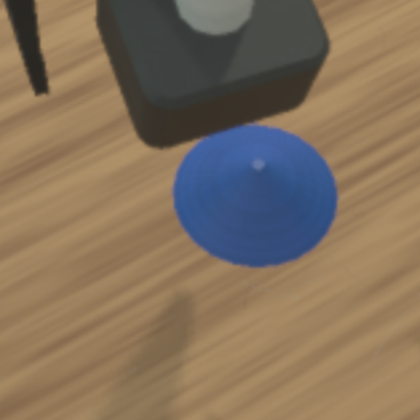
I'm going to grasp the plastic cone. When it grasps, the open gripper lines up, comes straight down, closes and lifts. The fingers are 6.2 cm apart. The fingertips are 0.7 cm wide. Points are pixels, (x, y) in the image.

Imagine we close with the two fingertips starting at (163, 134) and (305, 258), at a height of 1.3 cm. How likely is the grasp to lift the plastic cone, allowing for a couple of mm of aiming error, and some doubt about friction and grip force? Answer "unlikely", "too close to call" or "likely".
unlikely
